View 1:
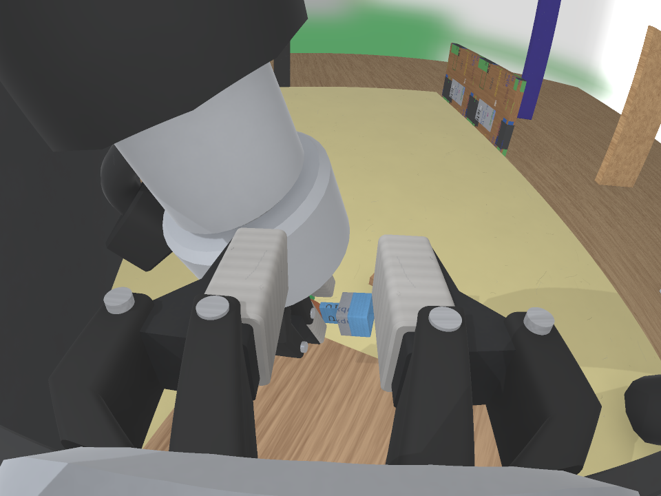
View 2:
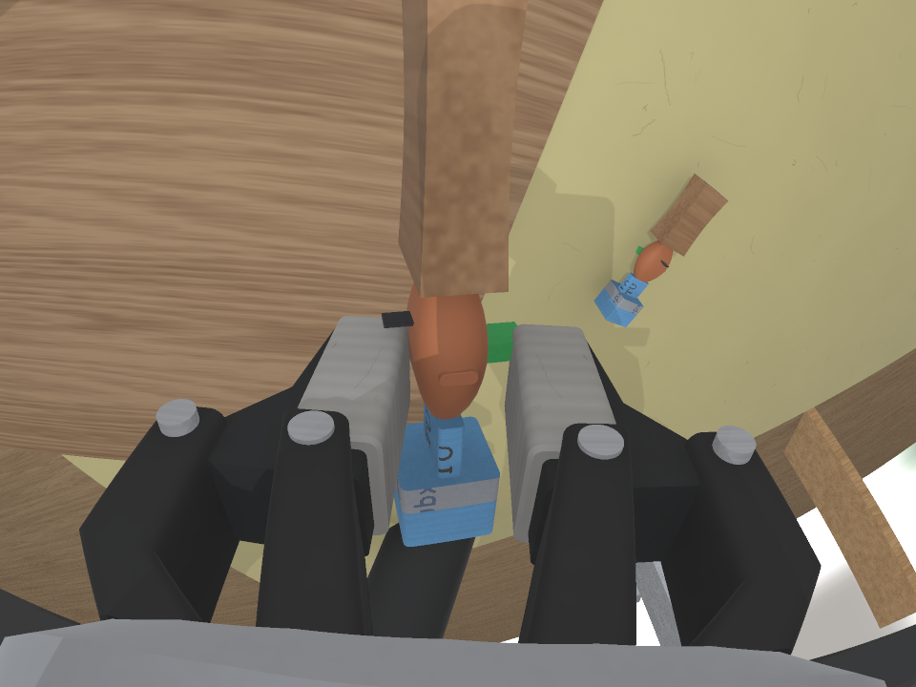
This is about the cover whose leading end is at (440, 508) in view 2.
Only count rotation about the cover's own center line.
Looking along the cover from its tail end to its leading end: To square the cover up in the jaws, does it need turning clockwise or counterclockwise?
clockwise
